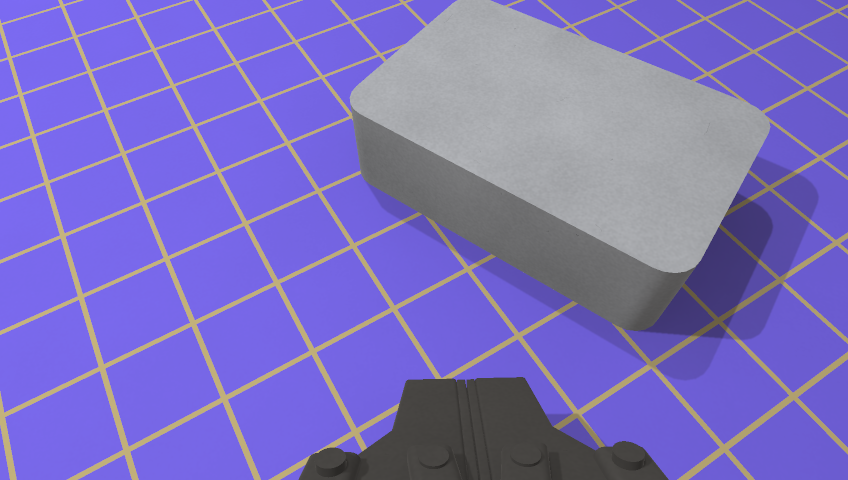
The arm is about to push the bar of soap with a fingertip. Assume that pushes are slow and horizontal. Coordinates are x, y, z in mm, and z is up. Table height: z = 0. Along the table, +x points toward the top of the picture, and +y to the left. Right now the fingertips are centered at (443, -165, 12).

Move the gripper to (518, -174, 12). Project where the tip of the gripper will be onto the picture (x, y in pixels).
(486, 123)

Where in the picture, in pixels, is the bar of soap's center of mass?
(545, 146)

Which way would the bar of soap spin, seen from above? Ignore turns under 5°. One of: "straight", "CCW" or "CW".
CW

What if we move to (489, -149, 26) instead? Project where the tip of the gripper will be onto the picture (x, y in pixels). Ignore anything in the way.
(385, 169)

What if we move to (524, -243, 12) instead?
(738, 106)

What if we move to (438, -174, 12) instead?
(512, 429)
